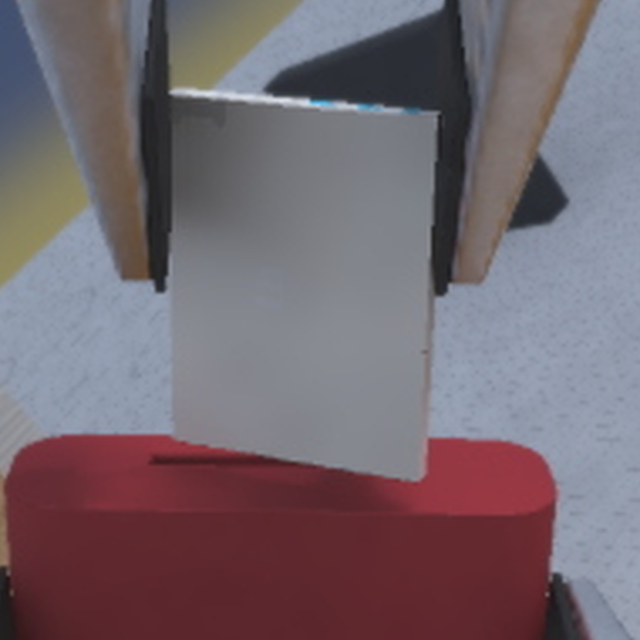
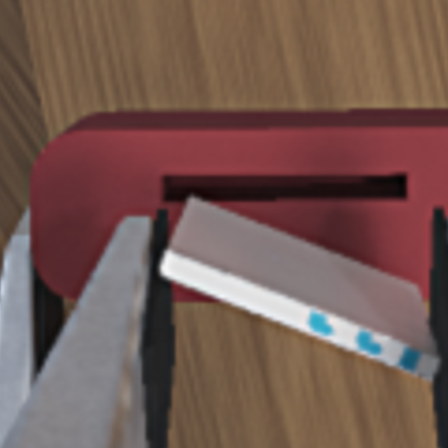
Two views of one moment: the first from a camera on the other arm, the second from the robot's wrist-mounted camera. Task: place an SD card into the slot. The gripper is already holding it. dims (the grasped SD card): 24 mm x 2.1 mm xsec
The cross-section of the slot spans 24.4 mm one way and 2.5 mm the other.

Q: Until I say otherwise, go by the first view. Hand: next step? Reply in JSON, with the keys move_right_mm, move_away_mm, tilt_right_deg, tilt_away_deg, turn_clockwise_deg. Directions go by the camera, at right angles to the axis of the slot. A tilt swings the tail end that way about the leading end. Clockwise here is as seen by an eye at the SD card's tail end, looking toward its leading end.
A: {"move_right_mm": -1.6, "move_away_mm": 5.8, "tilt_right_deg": 0, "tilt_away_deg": 0, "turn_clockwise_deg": -22}

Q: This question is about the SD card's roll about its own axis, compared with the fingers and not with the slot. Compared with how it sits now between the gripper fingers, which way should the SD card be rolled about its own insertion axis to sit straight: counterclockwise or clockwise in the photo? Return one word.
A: counterclockwise

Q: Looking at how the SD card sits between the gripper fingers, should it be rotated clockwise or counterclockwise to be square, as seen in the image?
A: Counterclockwise

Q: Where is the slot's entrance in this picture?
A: (279, 460)

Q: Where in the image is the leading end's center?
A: (296, 458)

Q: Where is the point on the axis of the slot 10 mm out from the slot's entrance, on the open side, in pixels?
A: (281, 360)

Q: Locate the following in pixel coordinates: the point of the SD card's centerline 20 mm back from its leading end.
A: (300, 243)

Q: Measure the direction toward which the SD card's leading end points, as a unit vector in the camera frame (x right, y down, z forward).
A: [-0.01, 0.90, 0.44]

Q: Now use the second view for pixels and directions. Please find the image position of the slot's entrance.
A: (284, 188)

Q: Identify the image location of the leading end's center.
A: (300, 250)

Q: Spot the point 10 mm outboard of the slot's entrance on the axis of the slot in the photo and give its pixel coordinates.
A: (283, 202)

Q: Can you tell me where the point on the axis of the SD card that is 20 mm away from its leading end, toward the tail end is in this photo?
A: (300, 289)

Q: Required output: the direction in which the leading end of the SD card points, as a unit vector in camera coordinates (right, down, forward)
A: [0.00, -0.11, 0.99]

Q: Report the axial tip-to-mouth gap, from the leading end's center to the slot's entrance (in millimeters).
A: 2.7 mm

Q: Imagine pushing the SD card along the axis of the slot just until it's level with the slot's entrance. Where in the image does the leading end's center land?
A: (300, 246)

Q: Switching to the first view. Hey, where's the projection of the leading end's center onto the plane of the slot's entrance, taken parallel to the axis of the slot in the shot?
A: (296, 485)
